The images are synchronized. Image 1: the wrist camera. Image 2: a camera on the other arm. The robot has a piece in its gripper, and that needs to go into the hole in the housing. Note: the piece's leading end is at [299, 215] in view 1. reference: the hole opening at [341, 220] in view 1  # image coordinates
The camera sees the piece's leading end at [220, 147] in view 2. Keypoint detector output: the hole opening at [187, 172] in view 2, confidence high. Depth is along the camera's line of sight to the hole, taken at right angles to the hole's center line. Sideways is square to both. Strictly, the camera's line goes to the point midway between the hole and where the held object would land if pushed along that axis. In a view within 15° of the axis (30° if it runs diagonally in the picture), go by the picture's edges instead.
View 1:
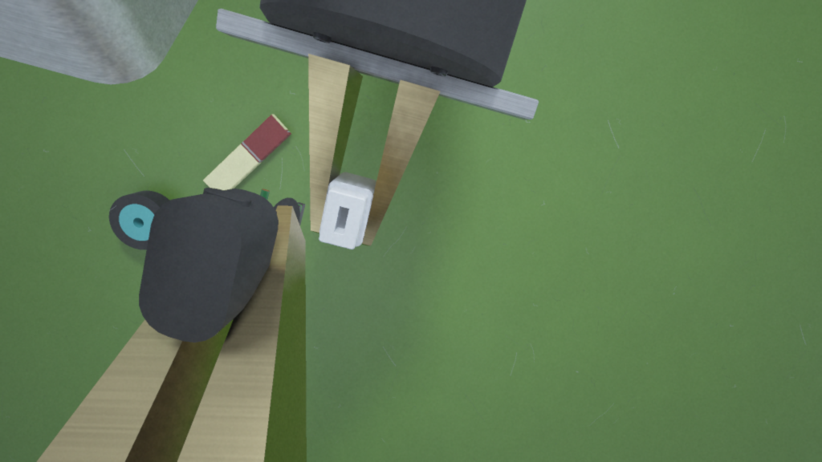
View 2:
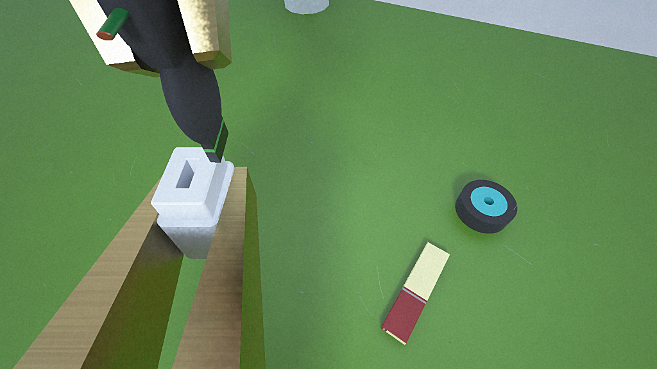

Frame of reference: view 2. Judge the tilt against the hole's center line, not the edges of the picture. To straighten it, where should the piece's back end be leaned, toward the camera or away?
It should be leaned away from the camera.
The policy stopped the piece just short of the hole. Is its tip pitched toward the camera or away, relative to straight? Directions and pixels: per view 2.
Its tip is pitched away from the camera.
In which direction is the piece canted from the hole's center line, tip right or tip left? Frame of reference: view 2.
right
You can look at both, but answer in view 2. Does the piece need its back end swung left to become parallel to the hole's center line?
no
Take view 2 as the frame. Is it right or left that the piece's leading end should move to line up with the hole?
left
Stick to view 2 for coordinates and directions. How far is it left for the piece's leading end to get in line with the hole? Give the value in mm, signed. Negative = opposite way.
+8.0
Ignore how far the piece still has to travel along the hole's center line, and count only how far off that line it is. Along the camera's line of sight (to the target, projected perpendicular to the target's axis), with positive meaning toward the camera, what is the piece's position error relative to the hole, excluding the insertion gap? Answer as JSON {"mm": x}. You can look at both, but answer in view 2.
{"mm": 6.8}
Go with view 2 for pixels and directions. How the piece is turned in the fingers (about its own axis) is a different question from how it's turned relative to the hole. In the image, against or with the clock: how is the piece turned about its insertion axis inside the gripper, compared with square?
with the clock
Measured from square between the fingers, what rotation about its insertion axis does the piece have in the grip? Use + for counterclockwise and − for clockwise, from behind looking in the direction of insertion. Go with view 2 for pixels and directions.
-15°
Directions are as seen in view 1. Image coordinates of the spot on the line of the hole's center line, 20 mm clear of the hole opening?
[326, 243]
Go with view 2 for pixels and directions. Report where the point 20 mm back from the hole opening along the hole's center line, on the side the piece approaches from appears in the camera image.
[145, 98]
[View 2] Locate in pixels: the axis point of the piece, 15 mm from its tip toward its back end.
[192, 87]
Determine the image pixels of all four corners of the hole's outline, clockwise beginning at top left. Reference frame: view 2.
[186, 158], [199, 158], [188, 188], [175, 188]
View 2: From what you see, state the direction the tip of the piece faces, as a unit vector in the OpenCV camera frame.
[-0.02, 0.52, 0.86]
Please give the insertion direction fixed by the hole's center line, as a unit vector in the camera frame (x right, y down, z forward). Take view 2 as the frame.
[0.00, 0.62, 0.79]
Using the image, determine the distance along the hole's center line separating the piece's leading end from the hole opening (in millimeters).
9.6
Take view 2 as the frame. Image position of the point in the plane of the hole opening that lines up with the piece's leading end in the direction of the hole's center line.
[232, 178]
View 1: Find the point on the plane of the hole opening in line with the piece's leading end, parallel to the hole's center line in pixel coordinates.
[309, 207]
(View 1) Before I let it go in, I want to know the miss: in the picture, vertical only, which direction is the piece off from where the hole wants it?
Up
